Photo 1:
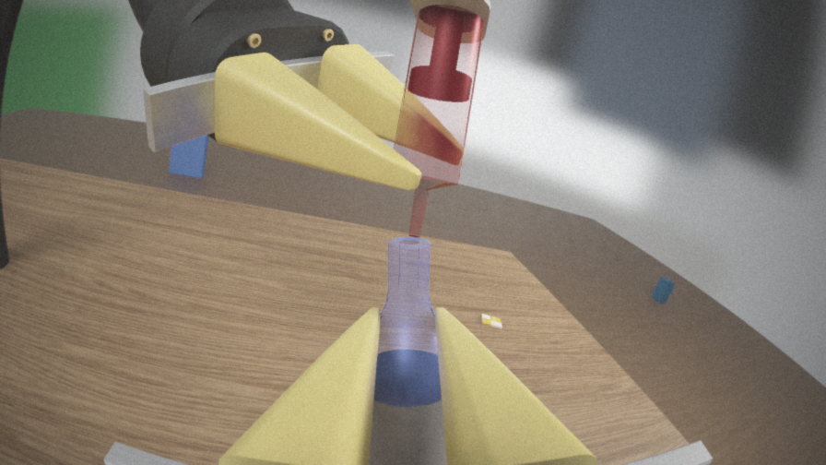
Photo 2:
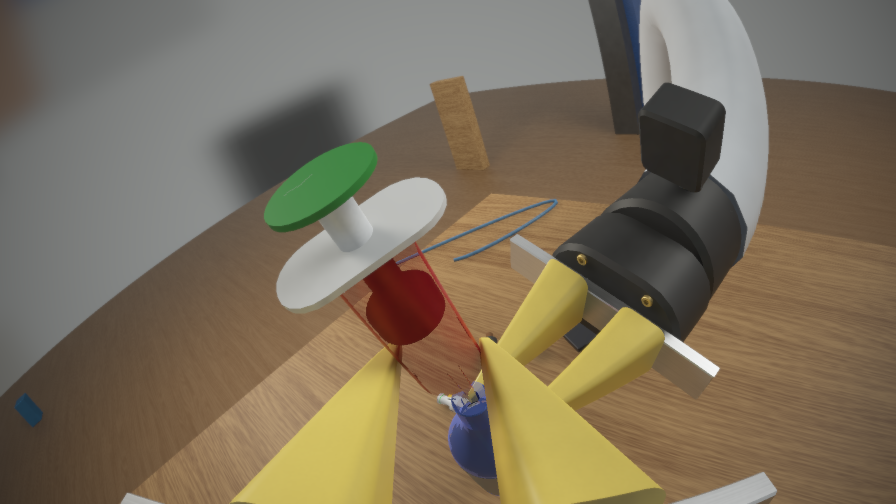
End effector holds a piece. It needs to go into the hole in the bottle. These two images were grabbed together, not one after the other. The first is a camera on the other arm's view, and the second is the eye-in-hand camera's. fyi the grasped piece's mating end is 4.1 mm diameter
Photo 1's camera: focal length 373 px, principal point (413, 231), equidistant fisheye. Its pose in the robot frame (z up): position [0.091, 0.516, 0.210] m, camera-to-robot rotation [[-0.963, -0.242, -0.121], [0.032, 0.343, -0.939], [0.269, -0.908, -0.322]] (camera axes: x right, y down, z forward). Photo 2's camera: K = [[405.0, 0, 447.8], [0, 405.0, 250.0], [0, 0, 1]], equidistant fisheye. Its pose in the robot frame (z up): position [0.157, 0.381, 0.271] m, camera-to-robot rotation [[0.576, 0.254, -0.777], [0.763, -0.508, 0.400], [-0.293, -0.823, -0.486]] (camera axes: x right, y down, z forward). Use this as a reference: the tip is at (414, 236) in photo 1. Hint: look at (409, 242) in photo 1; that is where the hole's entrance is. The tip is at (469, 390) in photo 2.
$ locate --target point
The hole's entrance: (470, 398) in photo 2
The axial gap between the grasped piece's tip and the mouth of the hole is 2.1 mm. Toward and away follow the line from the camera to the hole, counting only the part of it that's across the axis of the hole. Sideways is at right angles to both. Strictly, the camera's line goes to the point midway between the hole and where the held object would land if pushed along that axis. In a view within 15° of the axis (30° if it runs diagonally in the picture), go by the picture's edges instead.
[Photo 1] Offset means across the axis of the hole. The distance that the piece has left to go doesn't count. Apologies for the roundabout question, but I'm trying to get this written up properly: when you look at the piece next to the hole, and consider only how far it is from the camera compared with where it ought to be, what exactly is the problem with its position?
It's too close to the camera
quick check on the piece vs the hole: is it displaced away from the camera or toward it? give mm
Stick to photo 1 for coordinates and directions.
toward the camera, 1.3 mm
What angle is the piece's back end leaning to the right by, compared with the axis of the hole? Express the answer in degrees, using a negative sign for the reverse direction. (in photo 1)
8.2
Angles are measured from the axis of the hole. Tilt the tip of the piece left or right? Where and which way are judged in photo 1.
Right
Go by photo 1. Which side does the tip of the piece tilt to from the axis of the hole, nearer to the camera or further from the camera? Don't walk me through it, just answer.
nearer
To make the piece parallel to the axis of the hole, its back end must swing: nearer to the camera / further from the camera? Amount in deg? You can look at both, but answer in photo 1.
4.1° nearer
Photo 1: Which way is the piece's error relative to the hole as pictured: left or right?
Right
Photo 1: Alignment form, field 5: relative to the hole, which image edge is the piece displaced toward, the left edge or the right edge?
Right edge
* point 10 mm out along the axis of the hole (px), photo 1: (409, 209)
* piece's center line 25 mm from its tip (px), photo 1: (428, 152)
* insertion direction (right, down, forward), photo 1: [-0.02, 0.97, 0.23]
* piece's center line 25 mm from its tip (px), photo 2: (438, 350)
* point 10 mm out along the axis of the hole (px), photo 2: (463, 386)
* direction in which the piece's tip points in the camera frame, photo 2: [0.37, 0.69, 0.62]
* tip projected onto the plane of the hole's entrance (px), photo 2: (470, 392)
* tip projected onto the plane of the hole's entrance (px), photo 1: (414, 243)
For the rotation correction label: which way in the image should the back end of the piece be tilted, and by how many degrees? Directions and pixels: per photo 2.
Right, 6.1°
